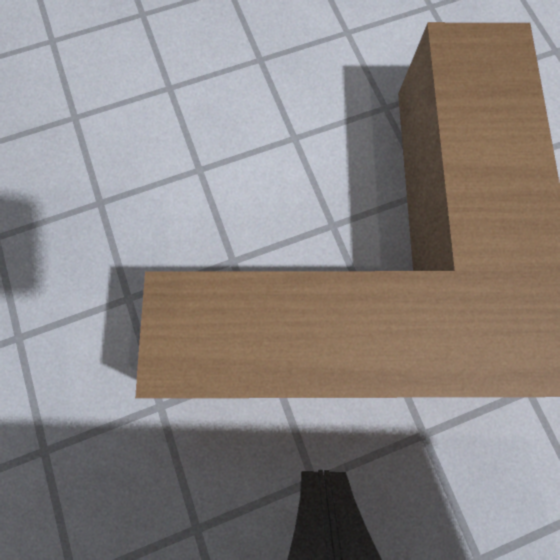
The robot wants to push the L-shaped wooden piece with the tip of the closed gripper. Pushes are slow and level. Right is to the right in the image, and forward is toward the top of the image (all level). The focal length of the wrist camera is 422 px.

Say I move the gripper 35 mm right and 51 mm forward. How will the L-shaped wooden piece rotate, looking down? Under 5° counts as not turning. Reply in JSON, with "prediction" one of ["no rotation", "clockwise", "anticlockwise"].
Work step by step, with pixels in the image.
The push goes from [321, 495] to [459, 268].
In the image, it goes mostly up.
The center of mass is at [404, 262].
The push's line passes right of the center of mass.
Pushing up, right of the center of mass, turns it counterclockwise.
Answer: {"prediction": "anticlockwise"}

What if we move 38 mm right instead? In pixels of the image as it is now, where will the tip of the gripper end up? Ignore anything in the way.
[499, 495]
